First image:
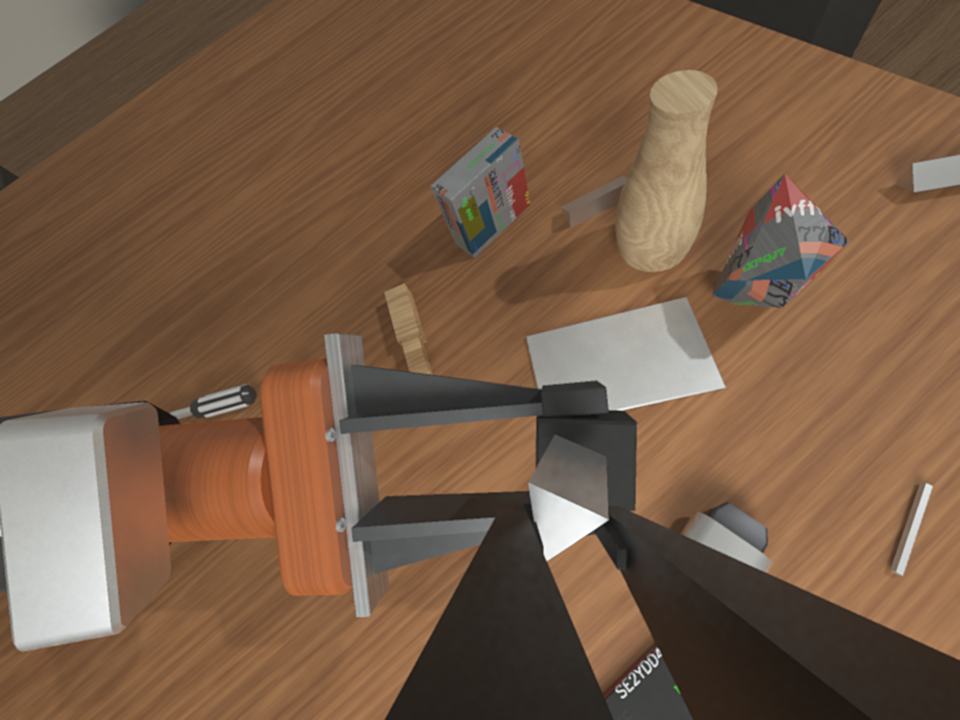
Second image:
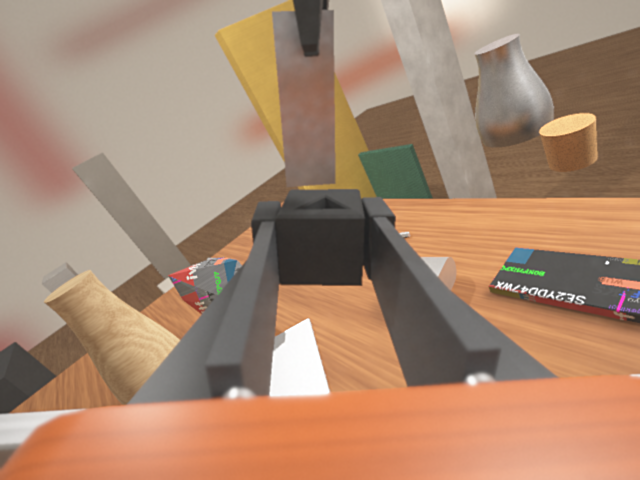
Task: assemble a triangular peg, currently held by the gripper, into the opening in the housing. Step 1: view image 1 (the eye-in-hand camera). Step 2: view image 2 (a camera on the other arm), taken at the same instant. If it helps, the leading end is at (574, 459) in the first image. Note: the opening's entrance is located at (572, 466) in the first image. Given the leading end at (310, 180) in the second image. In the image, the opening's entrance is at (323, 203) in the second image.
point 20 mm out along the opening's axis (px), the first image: (575, 485)
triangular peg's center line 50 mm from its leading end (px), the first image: (559, 519)
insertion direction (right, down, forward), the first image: [0.16, -0.03, 0.99]
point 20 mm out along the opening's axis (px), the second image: (322, 148)
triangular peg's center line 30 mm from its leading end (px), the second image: (305, 91)
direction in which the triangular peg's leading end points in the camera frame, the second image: [0.03, 0.87, 0.49]
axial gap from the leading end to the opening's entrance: 8.8 mm
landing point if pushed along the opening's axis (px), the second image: (310, 203)
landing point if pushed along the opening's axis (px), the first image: (573, 452)
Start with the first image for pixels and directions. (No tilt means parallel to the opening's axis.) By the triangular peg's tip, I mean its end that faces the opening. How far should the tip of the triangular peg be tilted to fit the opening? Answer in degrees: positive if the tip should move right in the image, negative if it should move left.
-6°
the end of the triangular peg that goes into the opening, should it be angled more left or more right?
left
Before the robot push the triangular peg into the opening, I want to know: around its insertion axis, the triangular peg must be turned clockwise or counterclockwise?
Clockwise
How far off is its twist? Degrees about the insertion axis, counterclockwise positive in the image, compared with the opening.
+10
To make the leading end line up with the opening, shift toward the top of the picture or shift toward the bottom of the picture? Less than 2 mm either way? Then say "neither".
down
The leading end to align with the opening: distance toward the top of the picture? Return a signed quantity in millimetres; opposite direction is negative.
-4.9
